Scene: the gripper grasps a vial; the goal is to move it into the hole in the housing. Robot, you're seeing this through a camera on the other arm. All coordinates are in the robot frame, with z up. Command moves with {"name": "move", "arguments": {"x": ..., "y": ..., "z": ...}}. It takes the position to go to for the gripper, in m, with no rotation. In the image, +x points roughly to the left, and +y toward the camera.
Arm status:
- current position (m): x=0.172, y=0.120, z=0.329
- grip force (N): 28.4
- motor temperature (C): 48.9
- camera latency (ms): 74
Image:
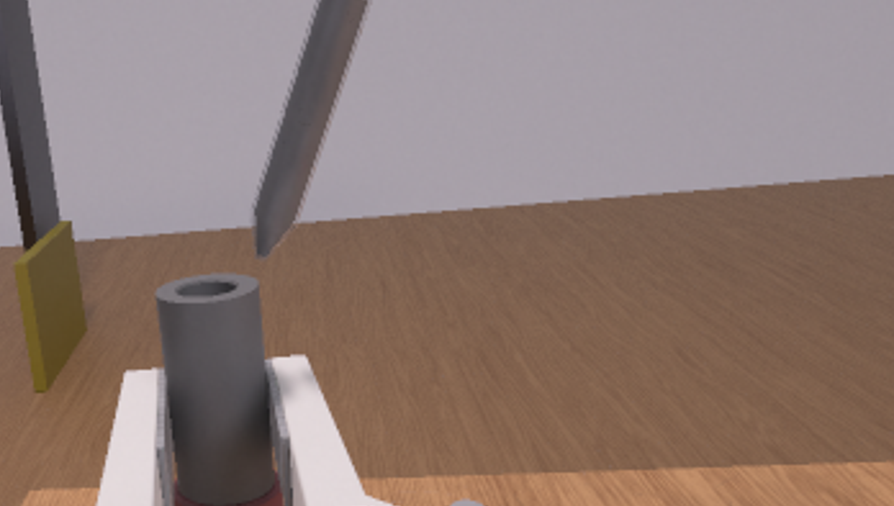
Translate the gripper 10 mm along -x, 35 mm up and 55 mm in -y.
{"name": "move", "arguments": {"x": 0.162, "y": 0.065, "z": 0.364}}
